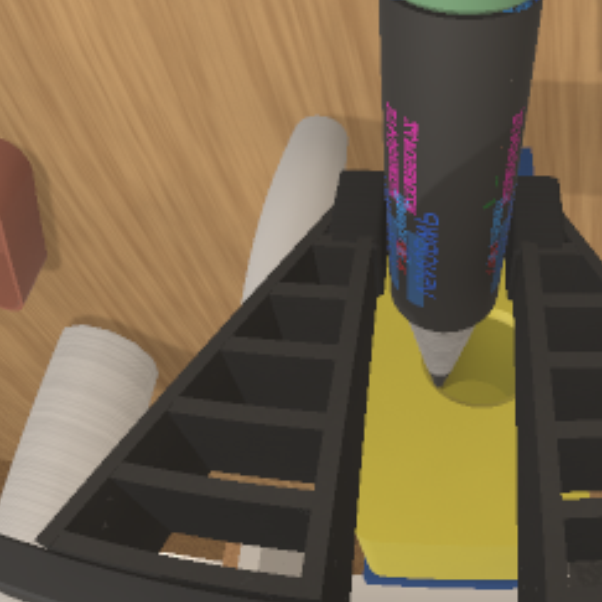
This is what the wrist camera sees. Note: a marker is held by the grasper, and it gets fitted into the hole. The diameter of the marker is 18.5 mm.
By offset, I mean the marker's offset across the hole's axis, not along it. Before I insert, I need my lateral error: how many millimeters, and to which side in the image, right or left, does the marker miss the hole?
8.9 mm, left

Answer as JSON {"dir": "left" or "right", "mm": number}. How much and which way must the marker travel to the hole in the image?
{"dir": "right", "mm": 8.9}

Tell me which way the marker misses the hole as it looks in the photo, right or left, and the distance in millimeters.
Left, 8.9 millimeters

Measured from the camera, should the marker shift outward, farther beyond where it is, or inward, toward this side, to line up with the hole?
Outward

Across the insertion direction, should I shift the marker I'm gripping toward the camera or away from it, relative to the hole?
I should shift it away from the camera.
